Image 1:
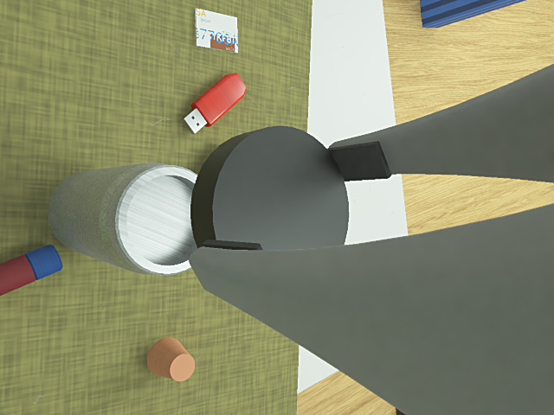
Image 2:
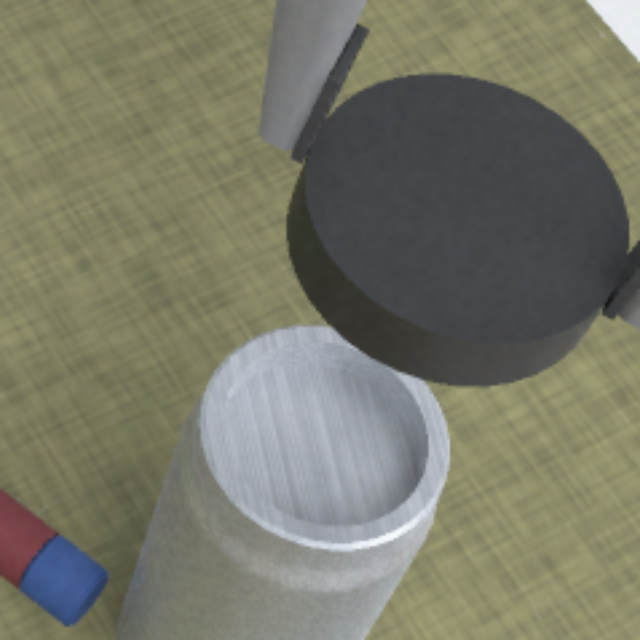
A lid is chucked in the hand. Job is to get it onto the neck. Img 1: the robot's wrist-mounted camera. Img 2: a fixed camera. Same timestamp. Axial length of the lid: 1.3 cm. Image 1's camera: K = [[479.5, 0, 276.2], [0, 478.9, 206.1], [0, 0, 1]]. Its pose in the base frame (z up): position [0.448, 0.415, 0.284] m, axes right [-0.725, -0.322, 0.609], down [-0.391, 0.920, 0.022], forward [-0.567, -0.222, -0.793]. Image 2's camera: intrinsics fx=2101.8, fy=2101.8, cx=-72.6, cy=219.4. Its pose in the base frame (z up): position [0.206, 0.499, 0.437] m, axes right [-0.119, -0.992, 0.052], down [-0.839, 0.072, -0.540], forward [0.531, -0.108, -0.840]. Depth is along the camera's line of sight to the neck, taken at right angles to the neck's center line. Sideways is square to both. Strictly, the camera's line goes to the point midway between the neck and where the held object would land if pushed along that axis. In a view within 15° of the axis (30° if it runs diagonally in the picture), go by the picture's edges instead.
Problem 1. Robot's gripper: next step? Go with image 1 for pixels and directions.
Tilt the lid's back end 2° down in the image, pivoting on its leading end. Move the lid 5 mm down in the image and 2 mm toward the camera. Then slide it straight on.
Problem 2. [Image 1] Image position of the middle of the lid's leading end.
(262, 212)
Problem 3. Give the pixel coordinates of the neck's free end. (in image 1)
(171, 220)
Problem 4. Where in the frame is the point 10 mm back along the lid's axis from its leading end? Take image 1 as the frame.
(282, 211)
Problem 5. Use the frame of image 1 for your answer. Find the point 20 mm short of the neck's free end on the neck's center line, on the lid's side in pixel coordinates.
(194, 222)
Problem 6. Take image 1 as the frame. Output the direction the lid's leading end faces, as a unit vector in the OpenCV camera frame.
[-0.60, 0.02, 0.80]
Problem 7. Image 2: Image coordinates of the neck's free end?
(325, 431)
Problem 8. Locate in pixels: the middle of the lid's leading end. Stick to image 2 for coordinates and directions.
(442, 249)
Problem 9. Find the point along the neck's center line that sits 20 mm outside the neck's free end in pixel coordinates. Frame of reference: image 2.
(350, 378)
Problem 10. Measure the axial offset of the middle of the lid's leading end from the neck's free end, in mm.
60
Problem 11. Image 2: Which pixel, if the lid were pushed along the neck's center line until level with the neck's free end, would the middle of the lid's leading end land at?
(355, 427)
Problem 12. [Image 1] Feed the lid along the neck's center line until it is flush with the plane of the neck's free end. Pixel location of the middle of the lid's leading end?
(175, 207)
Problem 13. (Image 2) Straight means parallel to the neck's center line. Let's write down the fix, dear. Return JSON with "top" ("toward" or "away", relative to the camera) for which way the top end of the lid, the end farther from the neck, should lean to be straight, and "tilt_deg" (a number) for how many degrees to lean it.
{"top": "toward", "tilt_deg": 2}
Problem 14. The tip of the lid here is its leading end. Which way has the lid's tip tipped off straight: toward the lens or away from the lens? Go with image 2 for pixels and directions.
Toward the lens, by 2°.
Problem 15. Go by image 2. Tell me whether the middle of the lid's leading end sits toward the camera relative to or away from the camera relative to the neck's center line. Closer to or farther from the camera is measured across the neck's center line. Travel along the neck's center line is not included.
away
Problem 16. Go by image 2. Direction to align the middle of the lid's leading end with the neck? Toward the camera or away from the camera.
toward
